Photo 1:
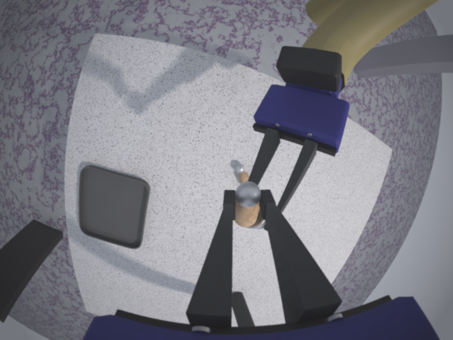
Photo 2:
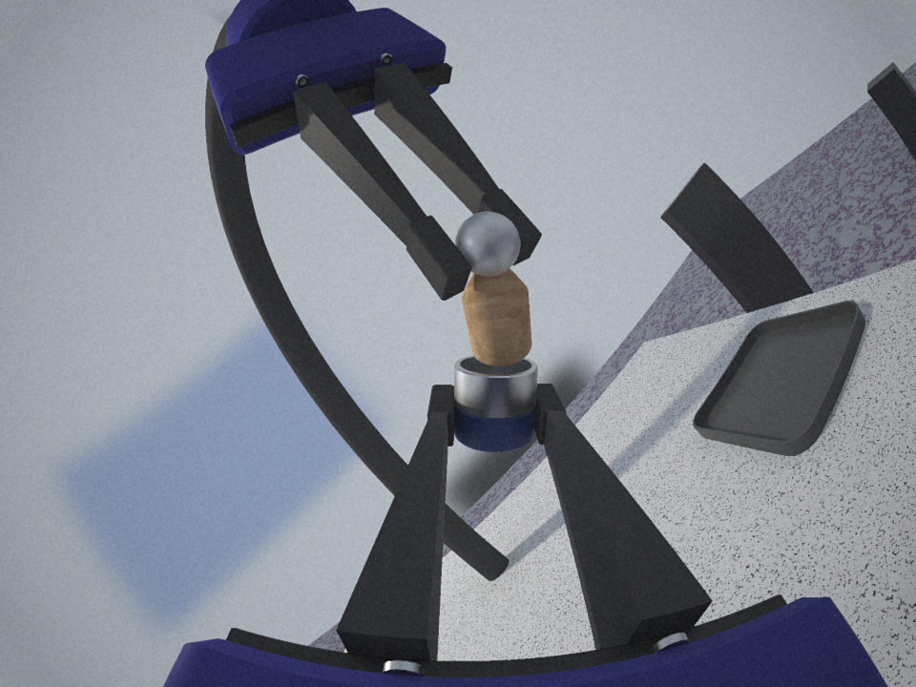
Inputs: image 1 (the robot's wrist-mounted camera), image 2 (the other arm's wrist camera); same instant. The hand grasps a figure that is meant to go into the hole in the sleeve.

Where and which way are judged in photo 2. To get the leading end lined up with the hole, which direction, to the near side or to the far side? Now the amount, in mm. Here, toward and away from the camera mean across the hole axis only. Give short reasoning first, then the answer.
Photo 2: leading end at [501, 346], hole at [495, 363]
Photo 1: leading end at [245, 216], hole at [251, 213]
Let g be the gap along the axis, d the offset away from photo 2's camera, and s the offset to the right in photo 2
s ≈ 1.7 mm
In photo 2 it looks 5.6 mm out along the axis: 0.96 g + 0.27 d = 5.6
In photo 1 it looks 3.9 mm across the axis (down is positive): 0.96 d - 0.27 s = 3.9
Solving: g = 4.6 mm, d = 4.5 mm
So: Near side, 4.5 mm
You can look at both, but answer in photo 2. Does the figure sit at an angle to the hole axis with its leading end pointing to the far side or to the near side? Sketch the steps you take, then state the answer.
If it were straight, the figure would be seen about 77° from end-on
It's seen about 49° from end-on
Its tail end leans 77 - 49 = 28° to the near side, so its leading end points to the far side
So: Far side
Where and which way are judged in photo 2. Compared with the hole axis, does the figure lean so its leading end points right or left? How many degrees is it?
Right, 7 degrees
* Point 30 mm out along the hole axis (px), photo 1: [238, 209]
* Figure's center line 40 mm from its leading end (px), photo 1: [248, 190]
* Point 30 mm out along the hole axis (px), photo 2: [497, 264]
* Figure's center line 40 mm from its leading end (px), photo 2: [485, 228]
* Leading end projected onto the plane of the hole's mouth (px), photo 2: [501, 360]
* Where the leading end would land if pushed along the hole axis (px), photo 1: [246, 217]
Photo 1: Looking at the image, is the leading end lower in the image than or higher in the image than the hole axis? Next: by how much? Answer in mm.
Lower, 3.8 mm
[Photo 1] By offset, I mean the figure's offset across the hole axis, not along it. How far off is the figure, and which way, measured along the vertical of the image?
3.8 mm toward the bottom
